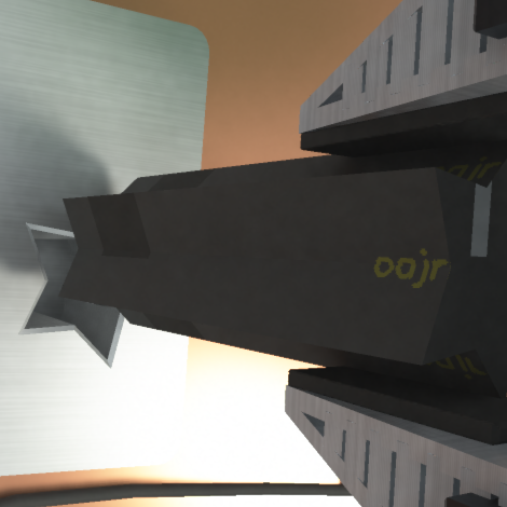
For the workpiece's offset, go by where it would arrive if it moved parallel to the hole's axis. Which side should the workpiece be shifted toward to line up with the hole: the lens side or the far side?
the lens side
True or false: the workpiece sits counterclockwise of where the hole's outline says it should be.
True.
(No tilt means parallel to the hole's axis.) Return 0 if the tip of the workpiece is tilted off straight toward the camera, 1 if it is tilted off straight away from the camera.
0
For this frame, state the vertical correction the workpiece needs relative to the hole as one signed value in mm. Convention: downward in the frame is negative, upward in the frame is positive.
-8 mm
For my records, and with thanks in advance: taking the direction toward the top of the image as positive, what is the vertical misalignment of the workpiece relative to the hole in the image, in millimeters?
+8 mm
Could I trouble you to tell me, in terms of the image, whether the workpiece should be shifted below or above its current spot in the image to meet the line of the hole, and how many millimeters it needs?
Below, 8 mm
